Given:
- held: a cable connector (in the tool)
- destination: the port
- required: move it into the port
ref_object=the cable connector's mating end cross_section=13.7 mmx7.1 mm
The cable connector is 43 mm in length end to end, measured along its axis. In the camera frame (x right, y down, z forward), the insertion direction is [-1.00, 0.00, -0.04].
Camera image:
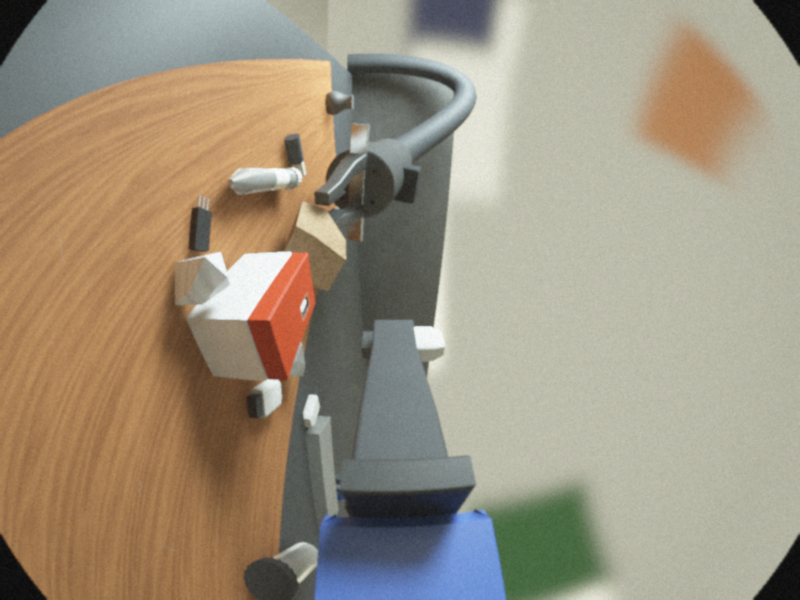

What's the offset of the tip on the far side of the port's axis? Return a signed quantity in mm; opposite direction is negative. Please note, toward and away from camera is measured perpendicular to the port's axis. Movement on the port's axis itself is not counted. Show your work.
Tip at [362, 344], port at [305, 306]
Gap along the axis ≈ 32.5 mm
Pushed straight in, it lands at [304, 343]
Its miss has a component of 0.8 px toward the camera
Scale that way ≈ 0.51 px/mm
Offset = 0.8 / 0.51 = 1.6 mm
Answer: -1.6
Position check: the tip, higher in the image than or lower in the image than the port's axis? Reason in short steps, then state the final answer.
Tip at [362, 344], port at [305, 306]
Gap along the axis ≈ 32.5 mm
Pushed straight in, it lands at [304, 343]
Its miss has a component of 37.2 px down in the image
Scale that way ≈ 1.81 px/mm
Offset = 37.2 / 1.81 = 20.6 mm
Answer: lower
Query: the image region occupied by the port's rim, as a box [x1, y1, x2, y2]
[300, 293, 308, 319]
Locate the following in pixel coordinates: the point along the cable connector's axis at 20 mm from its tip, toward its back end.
[399, 344]
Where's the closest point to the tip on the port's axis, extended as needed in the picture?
[362, 306]
